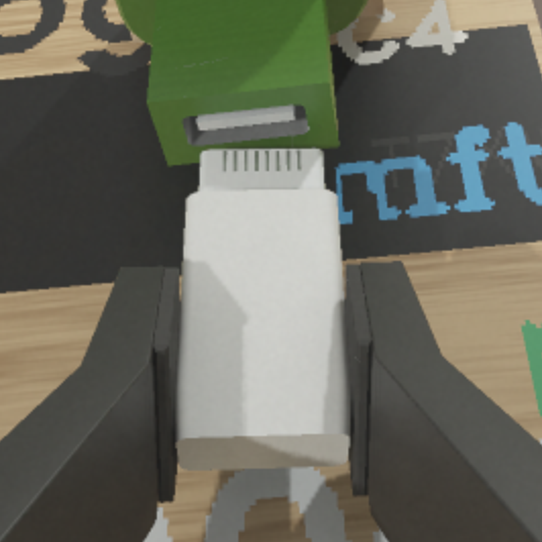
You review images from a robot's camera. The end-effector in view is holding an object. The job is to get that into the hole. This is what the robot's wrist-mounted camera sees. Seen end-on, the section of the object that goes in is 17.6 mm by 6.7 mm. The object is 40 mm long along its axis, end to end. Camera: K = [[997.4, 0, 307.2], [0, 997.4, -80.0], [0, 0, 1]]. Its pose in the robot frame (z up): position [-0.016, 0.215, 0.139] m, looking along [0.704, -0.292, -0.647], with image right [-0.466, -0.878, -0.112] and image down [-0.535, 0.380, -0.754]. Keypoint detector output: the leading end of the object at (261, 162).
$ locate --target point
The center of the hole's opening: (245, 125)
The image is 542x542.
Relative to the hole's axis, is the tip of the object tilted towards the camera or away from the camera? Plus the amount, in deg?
0°

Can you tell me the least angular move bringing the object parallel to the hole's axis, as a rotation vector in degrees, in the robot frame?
[0, 0, 1]

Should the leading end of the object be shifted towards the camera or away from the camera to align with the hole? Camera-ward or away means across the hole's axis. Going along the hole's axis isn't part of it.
towards

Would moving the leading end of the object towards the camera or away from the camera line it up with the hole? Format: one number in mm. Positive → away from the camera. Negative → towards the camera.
-5

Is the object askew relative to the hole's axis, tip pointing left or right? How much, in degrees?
right, 1°

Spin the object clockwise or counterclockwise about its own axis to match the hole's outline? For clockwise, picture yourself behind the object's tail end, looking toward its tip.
counterclockwise

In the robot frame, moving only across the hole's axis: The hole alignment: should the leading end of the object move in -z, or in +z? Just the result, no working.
+z

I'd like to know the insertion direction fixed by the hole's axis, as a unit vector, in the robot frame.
[0.91, -0.42, 0.00]

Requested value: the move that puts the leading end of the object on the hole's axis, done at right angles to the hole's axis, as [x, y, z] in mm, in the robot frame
[0.7, 1.4, 5.1]

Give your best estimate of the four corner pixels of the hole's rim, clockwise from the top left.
(180, 117), (304, 103), (309, 133), (189, 146)

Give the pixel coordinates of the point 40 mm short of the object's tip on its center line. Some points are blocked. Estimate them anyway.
(263, 448)

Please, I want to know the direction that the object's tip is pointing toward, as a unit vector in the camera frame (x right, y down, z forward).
[-0.04, -0.65, 0.76]

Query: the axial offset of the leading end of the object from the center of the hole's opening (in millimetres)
3 mm

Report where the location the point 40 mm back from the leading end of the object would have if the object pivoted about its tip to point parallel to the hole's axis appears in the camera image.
(267, 448)

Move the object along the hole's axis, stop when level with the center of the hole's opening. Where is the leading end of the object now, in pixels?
(261, 145)
